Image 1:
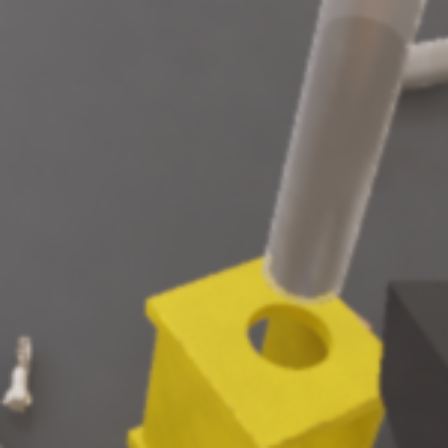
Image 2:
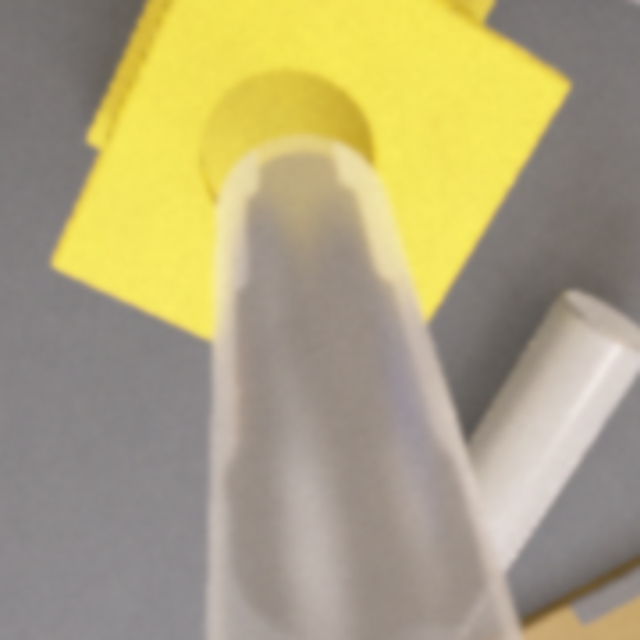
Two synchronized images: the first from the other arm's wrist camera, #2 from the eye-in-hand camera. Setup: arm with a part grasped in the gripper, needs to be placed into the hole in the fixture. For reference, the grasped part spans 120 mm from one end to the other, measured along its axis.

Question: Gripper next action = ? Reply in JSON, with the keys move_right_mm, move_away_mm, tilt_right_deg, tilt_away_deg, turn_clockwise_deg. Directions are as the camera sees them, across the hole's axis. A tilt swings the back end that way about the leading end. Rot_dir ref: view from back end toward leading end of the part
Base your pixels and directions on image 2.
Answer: {"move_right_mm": -0.7, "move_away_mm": -0.5, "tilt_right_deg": 0, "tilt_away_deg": 0, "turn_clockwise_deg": 0}
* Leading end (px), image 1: [301, 278]
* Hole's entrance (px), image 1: [289, 335]
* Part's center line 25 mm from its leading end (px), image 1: [322, 197]
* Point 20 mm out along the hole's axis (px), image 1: [304, 277]
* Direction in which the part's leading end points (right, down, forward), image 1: [-0.10, 0.80, 0.59]
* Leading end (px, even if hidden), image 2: [304, 219]
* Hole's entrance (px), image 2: [289, 160]
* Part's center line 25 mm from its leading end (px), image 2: [316, 310]
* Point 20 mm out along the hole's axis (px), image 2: [297, 215]
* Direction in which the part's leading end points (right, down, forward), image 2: [-0.15, -0.56, 0.82]
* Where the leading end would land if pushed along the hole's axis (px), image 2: [295, 164]
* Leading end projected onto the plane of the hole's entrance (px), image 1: [286, 336]
